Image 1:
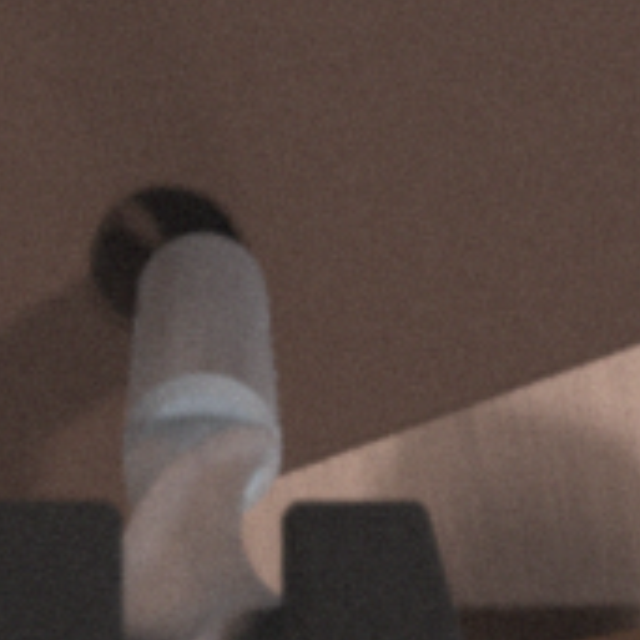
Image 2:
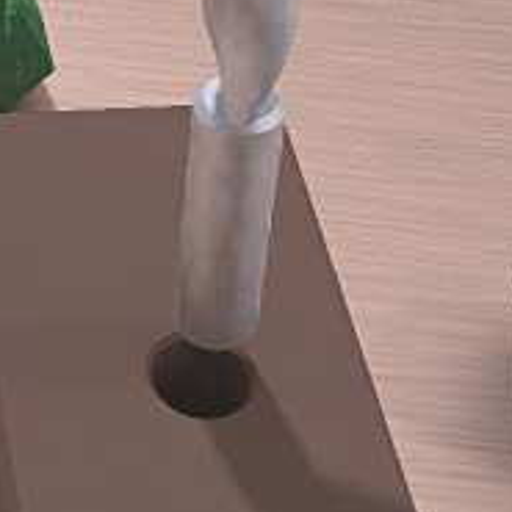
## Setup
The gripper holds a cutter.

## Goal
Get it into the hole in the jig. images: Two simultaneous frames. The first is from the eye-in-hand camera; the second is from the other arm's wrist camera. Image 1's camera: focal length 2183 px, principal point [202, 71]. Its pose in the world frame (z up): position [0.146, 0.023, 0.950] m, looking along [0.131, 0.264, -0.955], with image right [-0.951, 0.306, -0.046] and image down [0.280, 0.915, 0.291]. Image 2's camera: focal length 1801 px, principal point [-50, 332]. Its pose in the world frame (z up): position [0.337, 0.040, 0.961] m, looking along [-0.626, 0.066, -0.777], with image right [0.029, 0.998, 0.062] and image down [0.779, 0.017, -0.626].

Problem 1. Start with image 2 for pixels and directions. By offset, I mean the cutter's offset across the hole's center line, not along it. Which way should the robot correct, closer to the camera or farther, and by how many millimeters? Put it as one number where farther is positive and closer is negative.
-4 mm
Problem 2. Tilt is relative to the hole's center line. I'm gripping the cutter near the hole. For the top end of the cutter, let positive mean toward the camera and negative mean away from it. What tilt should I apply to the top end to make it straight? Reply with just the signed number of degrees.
3
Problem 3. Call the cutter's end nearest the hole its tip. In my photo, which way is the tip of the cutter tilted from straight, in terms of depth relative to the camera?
Toward the camera
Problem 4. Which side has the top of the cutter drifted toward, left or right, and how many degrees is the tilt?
Left, 6°
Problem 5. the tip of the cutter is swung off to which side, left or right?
right
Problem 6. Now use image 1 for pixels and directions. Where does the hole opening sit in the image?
[165, 263]
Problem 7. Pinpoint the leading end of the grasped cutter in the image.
[202, 292]
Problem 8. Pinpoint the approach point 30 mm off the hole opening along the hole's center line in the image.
[142, 402]
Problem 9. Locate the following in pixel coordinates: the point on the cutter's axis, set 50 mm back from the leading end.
[202, 499]
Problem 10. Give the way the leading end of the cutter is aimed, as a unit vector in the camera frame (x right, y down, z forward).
[0.00, -0.19, 0.98]
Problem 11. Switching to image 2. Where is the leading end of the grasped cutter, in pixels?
[214, 325]
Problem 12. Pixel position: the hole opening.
[201, 374]
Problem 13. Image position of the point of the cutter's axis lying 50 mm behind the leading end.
[246, 43]
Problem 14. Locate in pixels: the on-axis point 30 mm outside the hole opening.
[241, 234]
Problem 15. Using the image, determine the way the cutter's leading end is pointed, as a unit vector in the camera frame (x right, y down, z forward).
[0.03, 0.68, 0.73]
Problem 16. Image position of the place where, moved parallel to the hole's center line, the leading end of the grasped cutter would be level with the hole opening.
[206, 355]
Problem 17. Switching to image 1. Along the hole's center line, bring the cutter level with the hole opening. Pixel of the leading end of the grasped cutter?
[205, 264]
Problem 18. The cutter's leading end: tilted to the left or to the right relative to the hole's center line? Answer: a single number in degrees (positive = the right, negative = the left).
-2
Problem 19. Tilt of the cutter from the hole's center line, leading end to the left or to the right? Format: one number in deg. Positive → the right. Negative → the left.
-2
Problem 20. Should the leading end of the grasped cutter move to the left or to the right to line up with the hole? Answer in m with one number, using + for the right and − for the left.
-0.004
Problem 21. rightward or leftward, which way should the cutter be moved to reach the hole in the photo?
leftward
